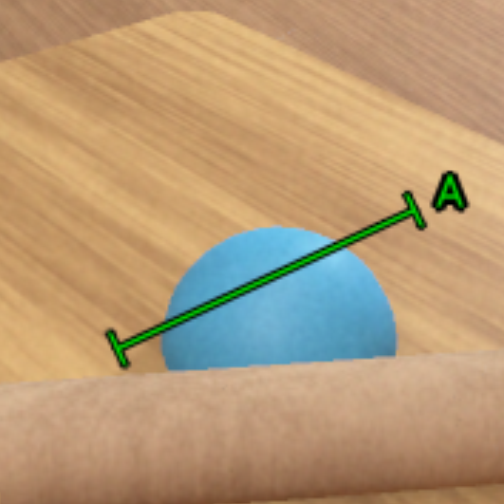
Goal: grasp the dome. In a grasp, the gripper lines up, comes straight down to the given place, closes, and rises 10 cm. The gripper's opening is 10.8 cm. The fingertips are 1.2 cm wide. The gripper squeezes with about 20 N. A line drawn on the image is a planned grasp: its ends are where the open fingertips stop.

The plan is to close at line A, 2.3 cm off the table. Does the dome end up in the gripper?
No.
